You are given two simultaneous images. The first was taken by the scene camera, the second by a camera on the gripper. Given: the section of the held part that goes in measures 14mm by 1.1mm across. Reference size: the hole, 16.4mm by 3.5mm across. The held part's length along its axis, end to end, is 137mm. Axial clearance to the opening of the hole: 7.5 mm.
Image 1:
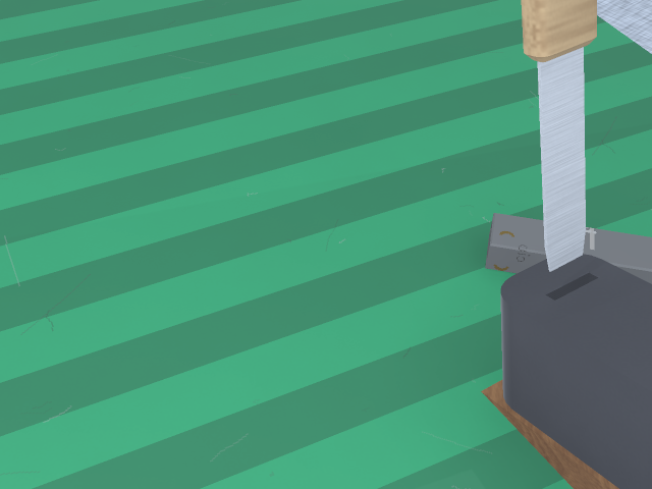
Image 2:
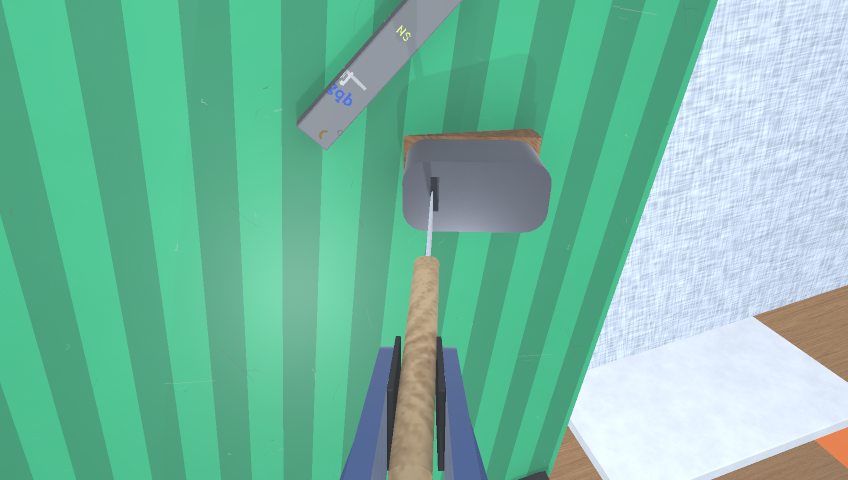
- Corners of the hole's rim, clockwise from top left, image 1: (545, 294), (588, 271), (598, 276), (555, 299)

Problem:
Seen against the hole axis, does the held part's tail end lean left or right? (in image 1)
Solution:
Left

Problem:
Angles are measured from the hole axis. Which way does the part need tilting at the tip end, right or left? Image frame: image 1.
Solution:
Left
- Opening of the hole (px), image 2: (434, 194)
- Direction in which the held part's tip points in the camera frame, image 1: [0.15, 0.86, 0.49]

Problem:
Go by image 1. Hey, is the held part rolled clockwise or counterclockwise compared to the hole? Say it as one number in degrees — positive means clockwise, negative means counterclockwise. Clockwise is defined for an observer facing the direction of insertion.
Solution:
0.0

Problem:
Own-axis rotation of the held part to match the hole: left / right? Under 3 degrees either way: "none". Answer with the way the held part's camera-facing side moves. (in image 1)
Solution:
none
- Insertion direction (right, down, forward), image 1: [0.12, 0.86, 0.50]
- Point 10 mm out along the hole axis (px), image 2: (434, 203)
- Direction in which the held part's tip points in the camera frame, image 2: [0.03, -0.48, 0.88]
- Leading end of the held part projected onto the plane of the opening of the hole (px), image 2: (432, 197)
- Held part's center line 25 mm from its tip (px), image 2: (430, 230)
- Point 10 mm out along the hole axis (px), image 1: (573, 254)

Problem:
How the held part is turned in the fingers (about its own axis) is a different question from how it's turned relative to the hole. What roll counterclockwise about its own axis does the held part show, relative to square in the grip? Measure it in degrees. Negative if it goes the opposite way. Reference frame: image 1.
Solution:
0.0
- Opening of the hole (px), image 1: (572, 285)
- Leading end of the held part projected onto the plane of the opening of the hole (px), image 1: (565, 286)
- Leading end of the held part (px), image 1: (566, 262)
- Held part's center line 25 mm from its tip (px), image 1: (563, 179)
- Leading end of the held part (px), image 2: (432, 204)

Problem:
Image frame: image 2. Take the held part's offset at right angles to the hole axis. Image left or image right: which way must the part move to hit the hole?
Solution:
Image right

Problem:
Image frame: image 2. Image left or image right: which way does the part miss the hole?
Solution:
Image left
